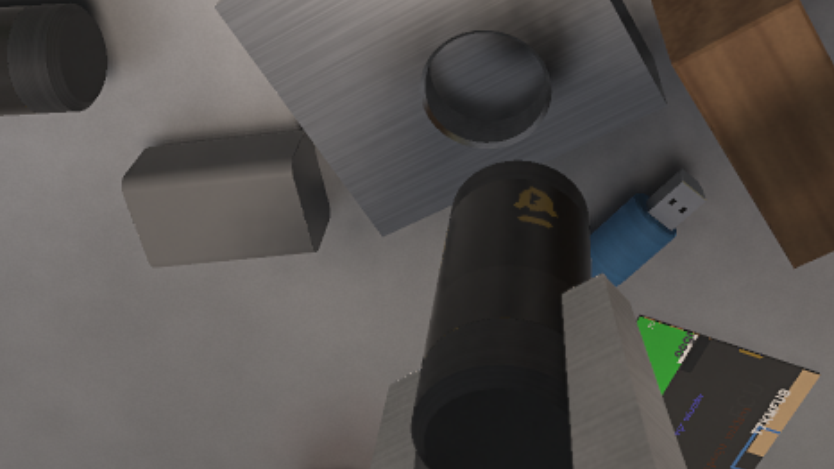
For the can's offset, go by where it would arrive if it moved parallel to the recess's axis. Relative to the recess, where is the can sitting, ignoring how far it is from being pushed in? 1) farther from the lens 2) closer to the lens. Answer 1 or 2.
1

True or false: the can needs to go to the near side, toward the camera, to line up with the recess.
True

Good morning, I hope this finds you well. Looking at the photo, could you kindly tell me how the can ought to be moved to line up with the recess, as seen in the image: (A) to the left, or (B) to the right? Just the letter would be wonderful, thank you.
A
